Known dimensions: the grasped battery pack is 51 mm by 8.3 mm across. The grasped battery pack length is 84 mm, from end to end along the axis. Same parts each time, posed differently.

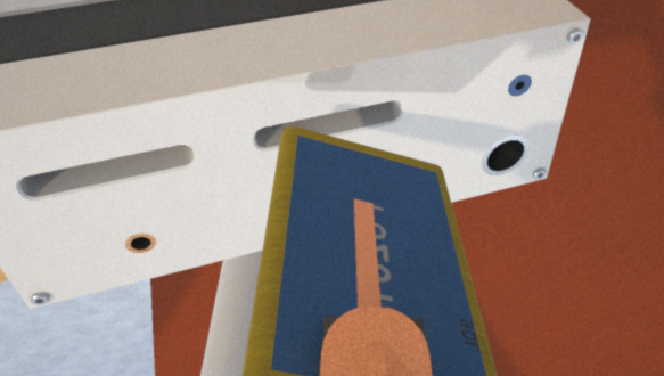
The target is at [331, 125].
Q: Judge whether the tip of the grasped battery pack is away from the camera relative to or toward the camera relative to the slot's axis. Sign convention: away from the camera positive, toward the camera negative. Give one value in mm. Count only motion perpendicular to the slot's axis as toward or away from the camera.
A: -6.1

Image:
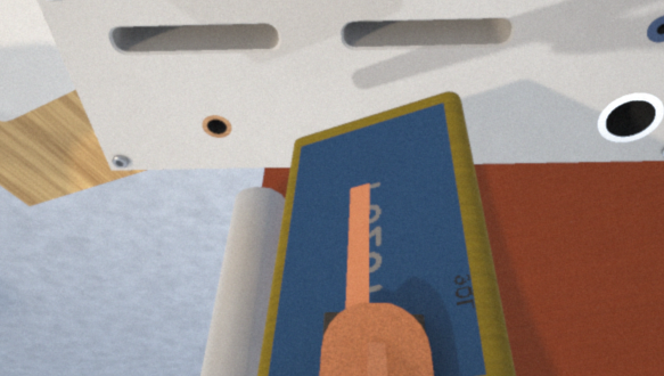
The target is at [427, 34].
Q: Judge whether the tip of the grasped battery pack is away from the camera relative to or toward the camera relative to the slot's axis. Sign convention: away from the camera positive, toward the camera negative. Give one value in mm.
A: 12.3

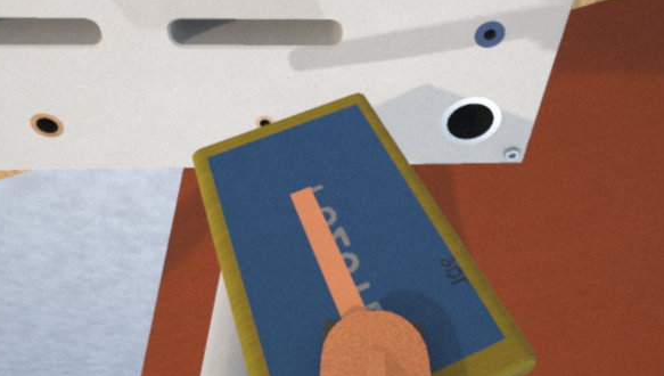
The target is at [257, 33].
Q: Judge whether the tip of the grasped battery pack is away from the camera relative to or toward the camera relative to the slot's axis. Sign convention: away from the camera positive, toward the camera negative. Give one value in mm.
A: 12.3

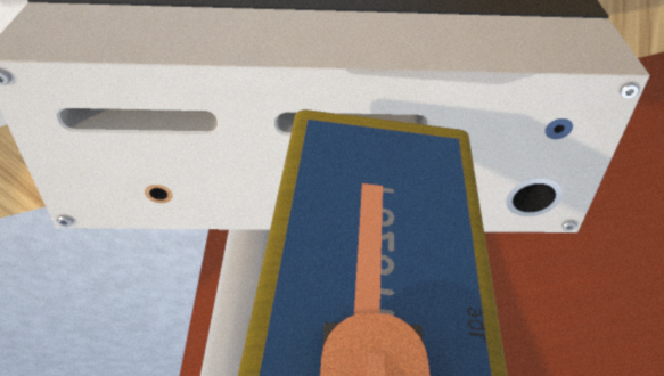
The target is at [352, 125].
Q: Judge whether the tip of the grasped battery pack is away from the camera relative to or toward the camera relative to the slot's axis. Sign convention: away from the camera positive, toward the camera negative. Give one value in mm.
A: -17.7

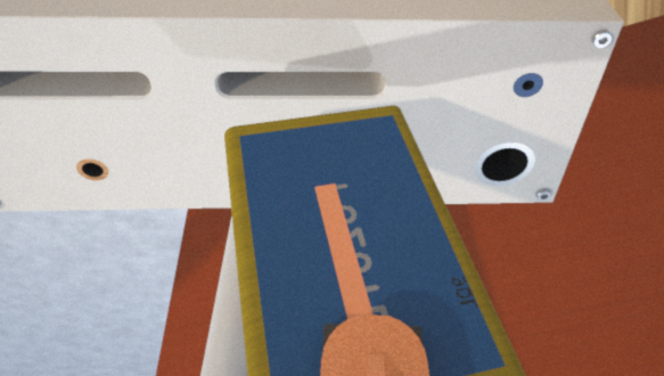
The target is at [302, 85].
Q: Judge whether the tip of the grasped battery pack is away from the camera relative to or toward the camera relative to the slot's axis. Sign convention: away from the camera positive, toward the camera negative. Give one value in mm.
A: 0.0
